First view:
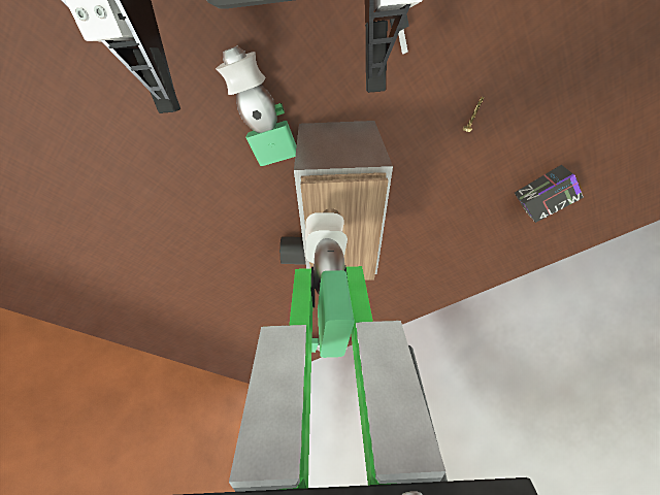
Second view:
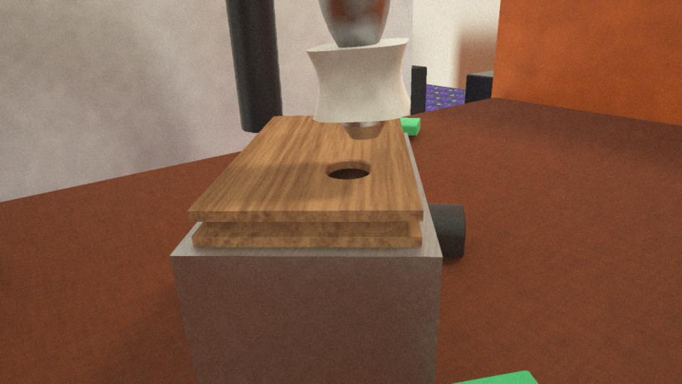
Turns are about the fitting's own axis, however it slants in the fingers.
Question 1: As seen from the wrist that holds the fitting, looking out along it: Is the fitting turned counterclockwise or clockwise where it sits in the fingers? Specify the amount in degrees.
Clockwise, 7.0°
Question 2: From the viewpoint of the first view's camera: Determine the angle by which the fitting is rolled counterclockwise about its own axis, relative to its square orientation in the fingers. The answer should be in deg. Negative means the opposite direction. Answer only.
-7.0
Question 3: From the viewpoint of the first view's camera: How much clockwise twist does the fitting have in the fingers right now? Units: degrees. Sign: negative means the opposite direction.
7.0
